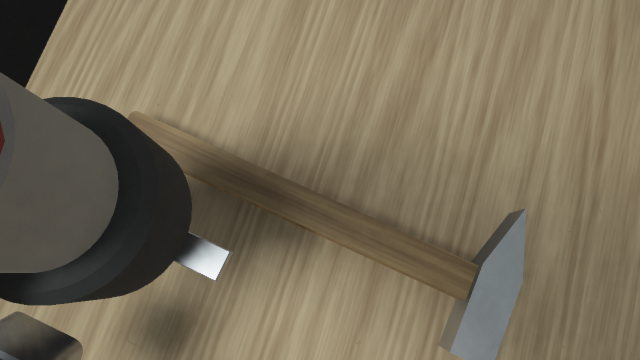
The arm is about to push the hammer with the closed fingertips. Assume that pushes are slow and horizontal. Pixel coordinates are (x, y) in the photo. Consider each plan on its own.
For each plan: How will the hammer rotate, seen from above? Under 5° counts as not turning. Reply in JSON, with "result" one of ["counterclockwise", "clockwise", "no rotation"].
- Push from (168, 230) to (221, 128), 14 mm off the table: {"result": "clockwise"}
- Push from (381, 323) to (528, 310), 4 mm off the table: {"result": "counterclockwise"}
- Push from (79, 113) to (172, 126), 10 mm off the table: {"result": "no rotation"}
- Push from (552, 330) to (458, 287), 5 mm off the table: {"result": "no rotation"}
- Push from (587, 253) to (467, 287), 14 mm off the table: {"result": "no rotation"}
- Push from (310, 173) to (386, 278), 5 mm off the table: {"result": "counterclockwise"}
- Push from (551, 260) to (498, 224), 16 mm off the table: {"result": "counterclockwise"}
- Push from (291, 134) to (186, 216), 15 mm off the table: {"result": "counterclockwise"}
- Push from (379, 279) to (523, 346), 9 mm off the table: {"result": "counterclockwise"}
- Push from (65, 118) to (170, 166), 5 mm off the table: {"result": "no rotation"}
